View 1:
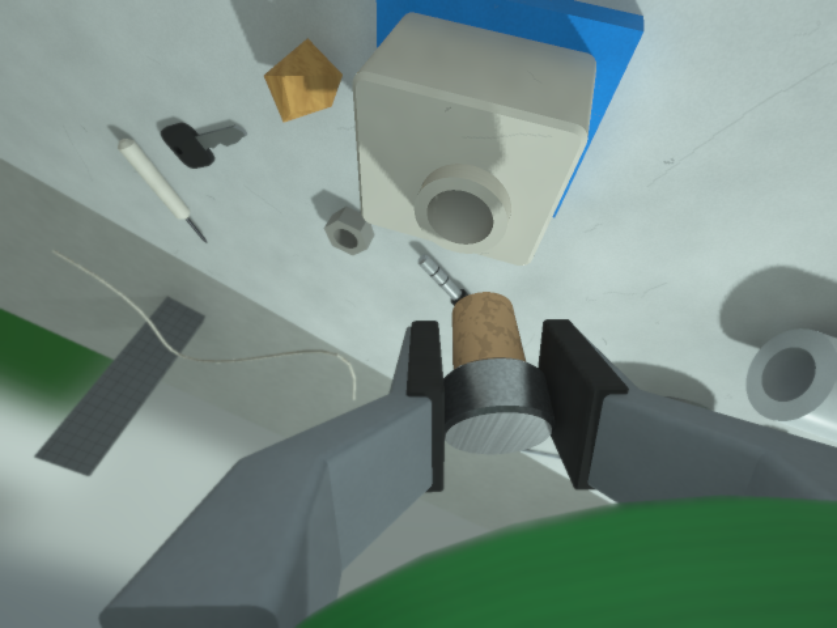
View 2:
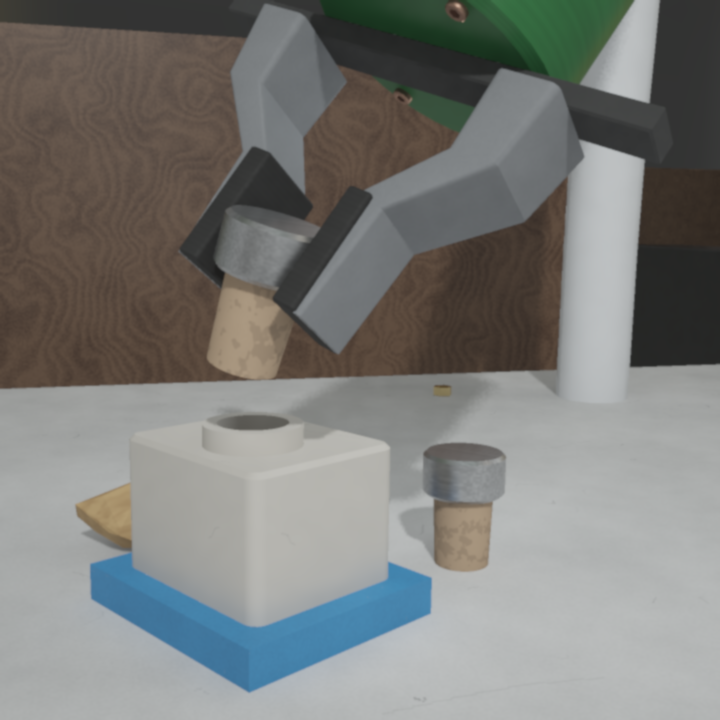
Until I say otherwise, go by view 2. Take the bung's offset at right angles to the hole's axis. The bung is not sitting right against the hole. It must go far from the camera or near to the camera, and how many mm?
Far from the camera, by 18.2 mm.

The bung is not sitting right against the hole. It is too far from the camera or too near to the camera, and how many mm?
Too near to the camera, by 18.2 mm.

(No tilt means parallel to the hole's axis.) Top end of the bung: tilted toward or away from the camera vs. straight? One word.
toward

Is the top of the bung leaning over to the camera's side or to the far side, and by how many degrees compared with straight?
To the camera's side, 9.8 degrees.

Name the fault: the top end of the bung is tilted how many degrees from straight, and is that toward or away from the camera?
9.8 degrees toward the camera

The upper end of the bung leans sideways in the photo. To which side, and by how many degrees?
Right, 15.0°

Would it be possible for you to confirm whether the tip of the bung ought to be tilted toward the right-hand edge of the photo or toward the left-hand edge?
It ought to be tilted toward the right-hand edge.

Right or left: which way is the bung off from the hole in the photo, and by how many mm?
Left, 2.6 mm
